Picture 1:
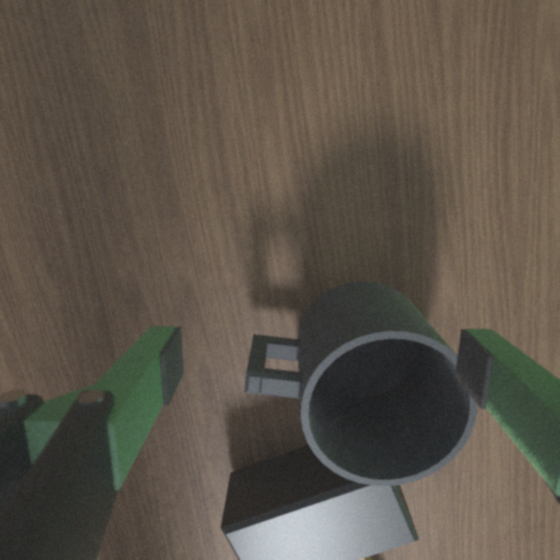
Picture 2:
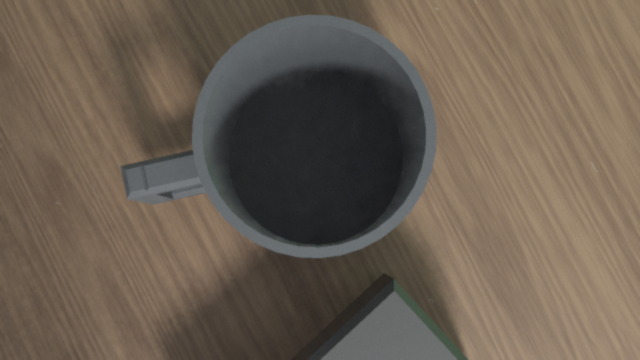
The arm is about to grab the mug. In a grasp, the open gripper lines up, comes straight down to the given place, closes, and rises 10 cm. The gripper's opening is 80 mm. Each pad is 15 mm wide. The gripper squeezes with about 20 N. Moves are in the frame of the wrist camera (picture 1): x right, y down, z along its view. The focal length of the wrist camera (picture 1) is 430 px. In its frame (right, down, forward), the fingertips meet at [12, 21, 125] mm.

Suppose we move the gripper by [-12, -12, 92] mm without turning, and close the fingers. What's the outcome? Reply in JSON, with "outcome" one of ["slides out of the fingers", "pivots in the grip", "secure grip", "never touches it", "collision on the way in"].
{"outcome": "collision on the way in"}
